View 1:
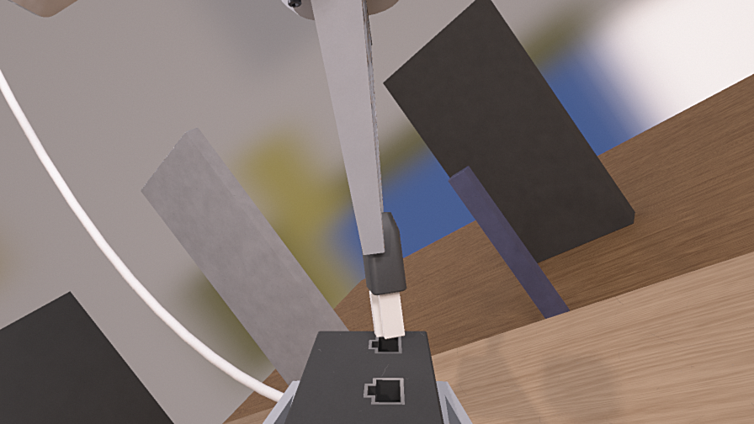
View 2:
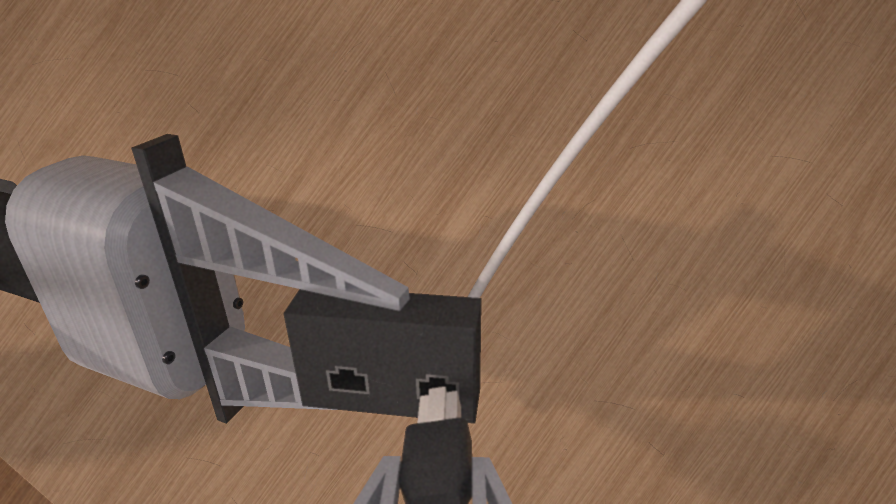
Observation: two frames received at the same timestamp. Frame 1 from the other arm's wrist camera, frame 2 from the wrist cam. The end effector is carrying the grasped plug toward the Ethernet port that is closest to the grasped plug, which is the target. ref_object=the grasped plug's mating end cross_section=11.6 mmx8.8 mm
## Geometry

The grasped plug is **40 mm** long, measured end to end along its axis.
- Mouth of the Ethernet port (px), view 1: [388, 344]
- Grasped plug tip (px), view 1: [391, 333]
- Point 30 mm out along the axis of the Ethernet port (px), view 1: [387, 257]
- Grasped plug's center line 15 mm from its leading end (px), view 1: [386, 288]
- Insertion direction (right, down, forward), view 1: [0.01, 0.99, 0.15]
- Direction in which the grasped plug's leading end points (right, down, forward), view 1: [0.13, 0.99, 0.02]
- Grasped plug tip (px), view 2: [440, 401]
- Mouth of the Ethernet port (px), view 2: [437, 390]
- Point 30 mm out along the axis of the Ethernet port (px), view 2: [419, 469]
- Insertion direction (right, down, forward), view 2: [0.15, -0.50, 0.85]
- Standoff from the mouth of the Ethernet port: 3 mm
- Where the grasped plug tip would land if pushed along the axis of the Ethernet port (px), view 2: [442, 394]
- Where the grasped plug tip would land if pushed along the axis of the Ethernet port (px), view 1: [391, 342]
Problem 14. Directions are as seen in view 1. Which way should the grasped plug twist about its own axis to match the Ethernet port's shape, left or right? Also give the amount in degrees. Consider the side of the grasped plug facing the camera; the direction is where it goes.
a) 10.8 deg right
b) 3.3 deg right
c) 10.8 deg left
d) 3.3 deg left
c
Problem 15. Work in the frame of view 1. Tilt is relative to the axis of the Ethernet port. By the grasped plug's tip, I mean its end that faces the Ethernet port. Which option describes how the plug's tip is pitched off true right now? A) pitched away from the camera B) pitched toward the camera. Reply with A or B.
B
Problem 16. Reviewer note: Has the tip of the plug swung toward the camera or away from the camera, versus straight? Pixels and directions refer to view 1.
The tip has swung 7.2° toward the camera.
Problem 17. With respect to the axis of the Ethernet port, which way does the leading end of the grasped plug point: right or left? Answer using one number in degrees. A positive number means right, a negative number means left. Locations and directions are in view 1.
+6.9
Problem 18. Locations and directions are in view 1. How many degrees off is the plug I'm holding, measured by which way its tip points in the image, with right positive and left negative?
6.9°
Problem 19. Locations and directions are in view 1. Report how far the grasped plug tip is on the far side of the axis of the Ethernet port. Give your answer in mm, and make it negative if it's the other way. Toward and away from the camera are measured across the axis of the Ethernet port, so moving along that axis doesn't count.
+2
